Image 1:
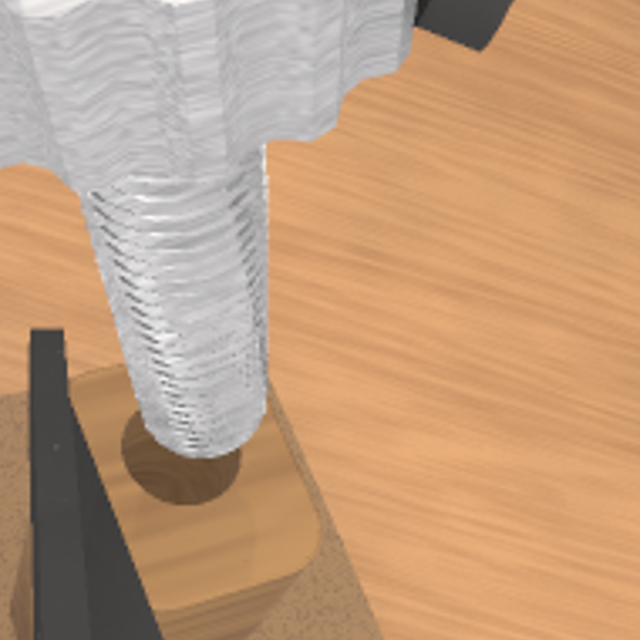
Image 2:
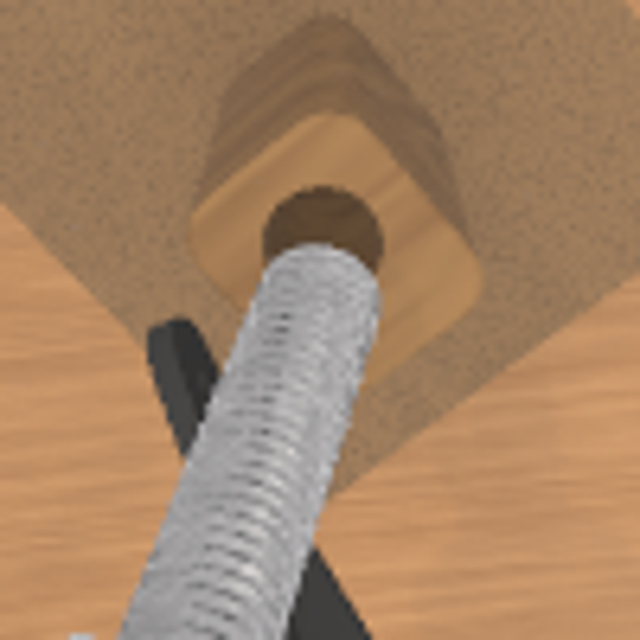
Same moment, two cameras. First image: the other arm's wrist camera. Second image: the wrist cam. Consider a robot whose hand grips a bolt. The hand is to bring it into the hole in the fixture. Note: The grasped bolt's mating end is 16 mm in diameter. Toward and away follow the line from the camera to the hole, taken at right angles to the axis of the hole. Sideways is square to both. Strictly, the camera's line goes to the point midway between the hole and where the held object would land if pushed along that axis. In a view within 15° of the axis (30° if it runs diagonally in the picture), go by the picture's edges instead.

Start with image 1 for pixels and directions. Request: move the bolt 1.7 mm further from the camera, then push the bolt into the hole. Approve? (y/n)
No. Swing the bolt's back end 10° to the right and 14° further from the camera, pivoting on its tip. Then make that move, and slide it straight in.
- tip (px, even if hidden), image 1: (203, 399)
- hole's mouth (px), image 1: (182, 449)
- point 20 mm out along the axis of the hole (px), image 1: (214, 375)
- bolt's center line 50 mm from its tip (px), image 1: (174, 191)
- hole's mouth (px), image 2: (322, 244)
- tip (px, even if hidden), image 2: (321, 295)
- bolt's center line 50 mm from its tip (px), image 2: (231, 551)
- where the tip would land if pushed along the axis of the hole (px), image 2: (321, 256)
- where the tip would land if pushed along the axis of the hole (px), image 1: (177, 459)
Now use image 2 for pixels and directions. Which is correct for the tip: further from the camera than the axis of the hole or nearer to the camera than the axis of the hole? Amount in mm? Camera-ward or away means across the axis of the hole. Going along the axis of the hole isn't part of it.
further, 1.7 mm
